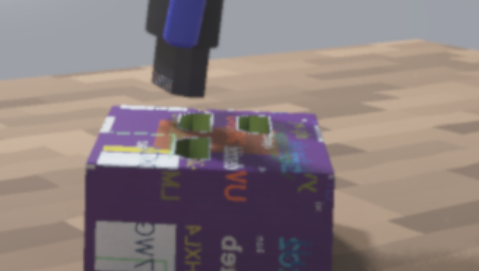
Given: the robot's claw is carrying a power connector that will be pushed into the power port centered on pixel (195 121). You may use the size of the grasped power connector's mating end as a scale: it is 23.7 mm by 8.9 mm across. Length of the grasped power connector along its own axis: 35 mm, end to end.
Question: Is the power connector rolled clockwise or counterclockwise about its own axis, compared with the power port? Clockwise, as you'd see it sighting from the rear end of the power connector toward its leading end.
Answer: Counterclockwise
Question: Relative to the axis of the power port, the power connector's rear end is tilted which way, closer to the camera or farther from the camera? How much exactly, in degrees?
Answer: Farther, 1°
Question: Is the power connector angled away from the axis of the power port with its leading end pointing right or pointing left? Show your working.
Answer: Leading end at [174, 89]
10 mm back along its center line: [178, 56]
If it were straight, that would be at [175, 56]
The difference has a component of 3.0 px right
At about 3.41 px/mm, that's 3.0 / 3.41 = 0.9 mm
Its rear end leans asin(0.9 / 10) = 5° that way, so its leading end points left
Answer: Left
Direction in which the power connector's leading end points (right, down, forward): [-0.11, 0.99, 0.08]
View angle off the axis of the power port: 77°
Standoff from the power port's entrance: 9.9 mm
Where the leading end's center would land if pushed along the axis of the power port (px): [174, 122]
